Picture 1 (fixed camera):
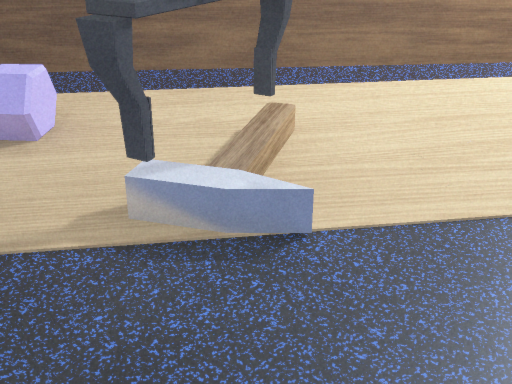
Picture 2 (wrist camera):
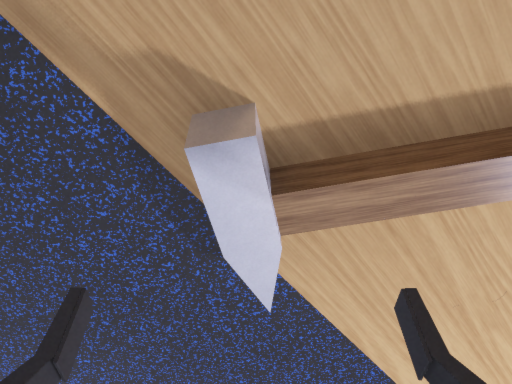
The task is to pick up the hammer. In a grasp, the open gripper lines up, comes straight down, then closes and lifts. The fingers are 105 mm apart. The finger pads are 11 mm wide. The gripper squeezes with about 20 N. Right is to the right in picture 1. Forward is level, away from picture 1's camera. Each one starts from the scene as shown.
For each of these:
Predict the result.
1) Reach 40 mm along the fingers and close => A finger hits the hammer on the way in.
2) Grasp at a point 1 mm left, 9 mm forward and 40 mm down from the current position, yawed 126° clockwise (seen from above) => It's held firmly, and lifts cleanly.
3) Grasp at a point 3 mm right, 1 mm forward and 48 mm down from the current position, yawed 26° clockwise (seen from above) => It's held firmly, and lifts cleanly.
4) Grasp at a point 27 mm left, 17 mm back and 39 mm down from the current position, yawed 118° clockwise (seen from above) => It slips out as the fingers close.
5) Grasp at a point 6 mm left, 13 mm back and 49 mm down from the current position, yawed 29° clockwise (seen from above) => It's held firmly, and lifts cleanly.
